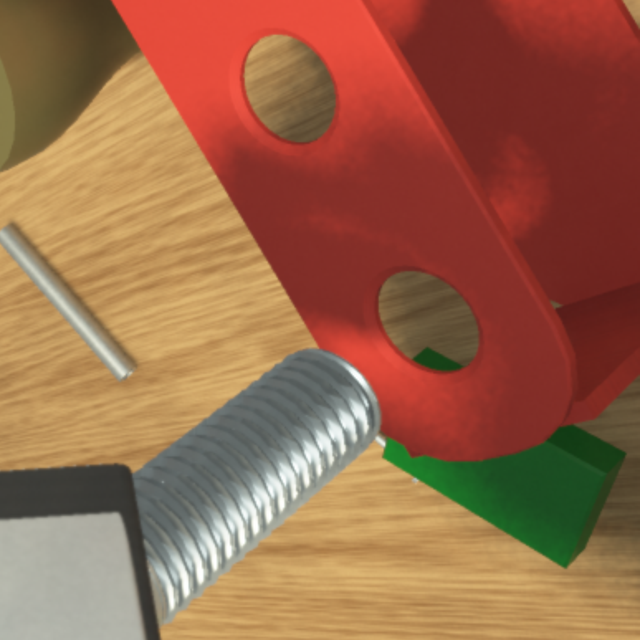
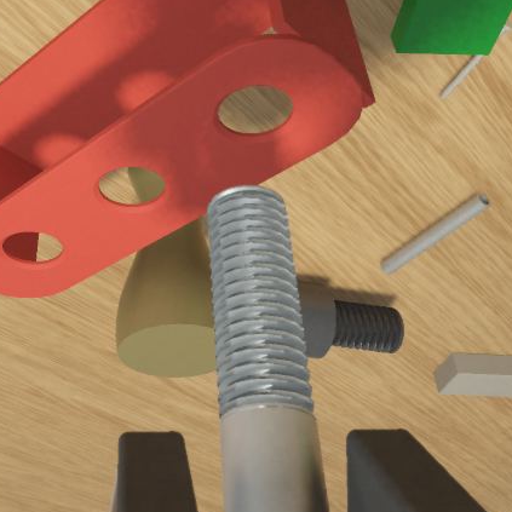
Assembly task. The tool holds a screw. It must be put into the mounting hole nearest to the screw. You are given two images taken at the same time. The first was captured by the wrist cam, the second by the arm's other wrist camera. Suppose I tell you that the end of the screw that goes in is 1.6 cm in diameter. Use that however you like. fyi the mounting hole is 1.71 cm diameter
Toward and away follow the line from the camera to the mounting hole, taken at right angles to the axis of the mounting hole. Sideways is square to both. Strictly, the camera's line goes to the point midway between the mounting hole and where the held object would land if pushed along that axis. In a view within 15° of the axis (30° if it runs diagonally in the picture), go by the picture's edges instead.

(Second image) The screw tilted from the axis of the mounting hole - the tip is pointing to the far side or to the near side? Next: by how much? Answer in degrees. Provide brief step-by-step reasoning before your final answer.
If it were straight, the screw would be seen about 55° from end-on
It's seen about 54° from end-on
Its tail end leans 55 - 54 = 1° to the near side, so its tip points to the far side
Answer: Far side, 1°
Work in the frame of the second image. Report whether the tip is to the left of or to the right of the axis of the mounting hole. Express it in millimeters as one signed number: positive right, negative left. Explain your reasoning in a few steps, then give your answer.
Tip at [246, 207], mounting hole at [256, 115]
Gap along the axis ≈ 27.6 mm
Pushed straight in, it lands at [233, 106]
Its miss has a component of 20.7 px left
Scale that way ≈ 4.47 px/mm
Offset = 20.7 / 4.47 = 4.6 mm
Answer: -4.6
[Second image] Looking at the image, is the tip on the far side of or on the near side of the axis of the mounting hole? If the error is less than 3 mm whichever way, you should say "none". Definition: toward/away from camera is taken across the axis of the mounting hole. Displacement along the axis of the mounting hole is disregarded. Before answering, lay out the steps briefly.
The second image: tip at [246, 207], mounting hole at [256, 115]
The first image: tip at [331, 398], mounting hole at [421, 326]
Let g be the gap along the axis, d the offset away from the second image's camera, and s the offset to the right in the second image
s ≈ -4.6 mm
In the second image it looks 17.9 mm out along the axis: 0.75 g + 0.67 d + 0.01 s = 17.9
In the first image it looks 0.0 mm across the axis (down is positive): -0.76 d + 0.65 s = 0.0
Solving: g = 27.4 mm, d = -3.9 mm
Answer: Near side
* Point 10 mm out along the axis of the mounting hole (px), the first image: [382, 357]
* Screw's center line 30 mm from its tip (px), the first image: [186, 516]
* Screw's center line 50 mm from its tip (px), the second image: [272, 467]
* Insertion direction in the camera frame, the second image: [0.00, -0.74, 0.68]
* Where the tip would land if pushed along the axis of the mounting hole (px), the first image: [445, 306]
